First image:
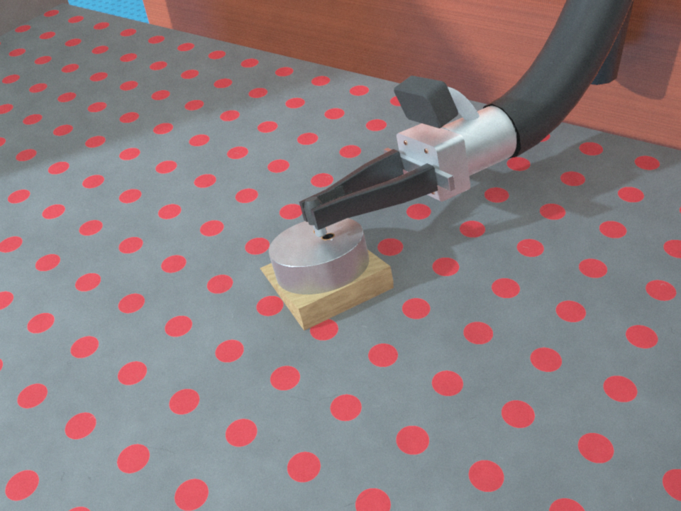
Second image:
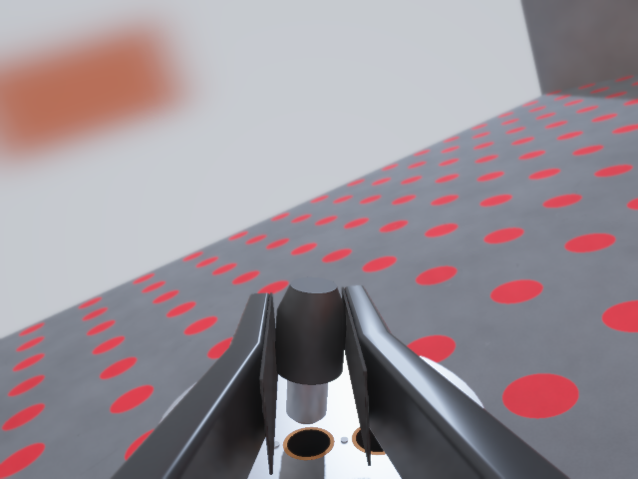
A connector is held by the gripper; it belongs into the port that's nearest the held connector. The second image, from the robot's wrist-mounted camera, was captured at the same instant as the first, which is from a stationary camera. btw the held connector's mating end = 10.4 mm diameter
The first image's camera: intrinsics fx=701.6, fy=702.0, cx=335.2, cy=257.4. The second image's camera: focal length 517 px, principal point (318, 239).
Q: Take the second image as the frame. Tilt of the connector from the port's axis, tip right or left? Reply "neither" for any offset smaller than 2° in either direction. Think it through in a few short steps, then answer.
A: Tip at (306, 416)
30 mm back along its center line: (312, 306)
If it were straight, that would be at (297, 306)
The difference has a component of 15.1 px right
At about 4.15 px/mm, that's 15.1 / 4.15 = 3.6 mm
Its rear end leans asin(3.6 / 30) = 7° that way, so its tip points left
So: left
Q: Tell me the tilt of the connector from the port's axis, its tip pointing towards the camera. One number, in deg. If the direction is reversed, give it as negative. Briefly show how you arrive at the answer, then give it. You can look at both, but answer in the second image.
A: If it were straight, the connector would be seen about 56° from end-on
It's seen about 56° from end-on
Its rear end leans 56 - 56 = 0°
So: 0
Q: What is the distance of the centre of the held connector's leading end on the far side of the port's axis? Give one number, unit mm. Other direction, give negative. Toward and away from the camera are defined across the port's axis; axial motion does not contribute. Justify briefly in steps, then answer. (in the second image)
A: The second image: tip at (306, 416), port at (308, 442)
The first image: tip at (321, 235), port at (328, 236)
Let g be the gap along the axis, d the offset away from the second image's camera, and s the offset to the right in the second image
s ≈ -0.1 mm
In the second image it looks 6.4 mm out along the axis: 0.81 g + 0.59 d = 6.4
In the first image it looks -5.0 mm across the axis (right is positive): -0.92 d - 0.39 s = -5.0
Solving: g = 3.9 mm, d = 5.5 mm
So: 5.5
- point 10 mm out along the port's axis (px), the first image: (325, 226)
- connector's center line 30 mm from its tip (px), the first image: (312, 204)
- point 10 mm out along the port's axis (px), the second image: (305, 407)
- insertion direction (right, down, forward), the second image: [0.06, 0.96, 0.26]
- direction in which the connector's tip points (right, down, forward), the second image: [-0.06, 0.96, 0.26]
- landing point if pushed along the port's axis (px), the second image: (307, 429)
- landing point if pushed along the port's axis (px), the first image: (322, 239)
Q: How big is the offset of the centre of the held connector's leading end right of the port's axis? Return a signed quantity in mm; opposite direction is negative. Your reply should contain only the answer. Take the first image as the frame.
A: -5.0
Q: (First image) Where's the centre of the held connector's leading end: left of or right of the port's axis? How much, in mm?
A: left, 5.0 mm
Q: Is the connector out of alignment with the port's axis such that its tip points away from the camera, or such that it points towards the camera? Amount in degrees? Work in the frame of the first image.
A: towards, 7°
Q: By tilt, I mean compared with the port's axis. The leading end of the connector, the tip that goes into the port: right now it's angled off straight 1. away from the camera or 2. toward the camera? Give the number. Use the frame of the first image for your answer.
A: 2
